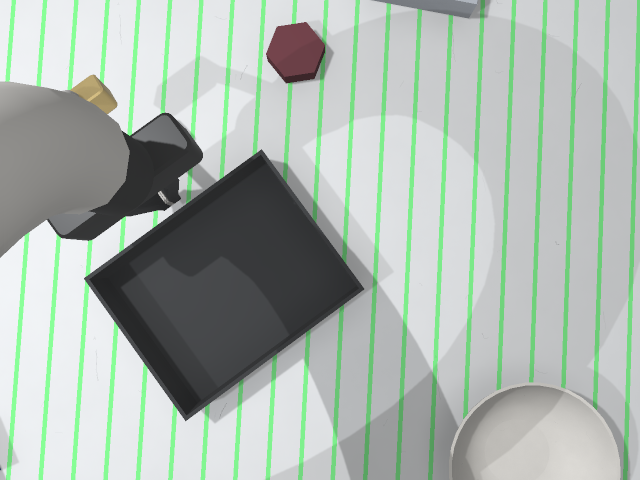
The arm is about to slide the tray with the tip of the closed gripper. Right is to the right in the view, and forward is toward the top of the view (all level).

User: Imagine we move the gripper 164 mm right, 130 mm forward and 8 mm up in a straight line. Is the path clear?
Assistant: Yes
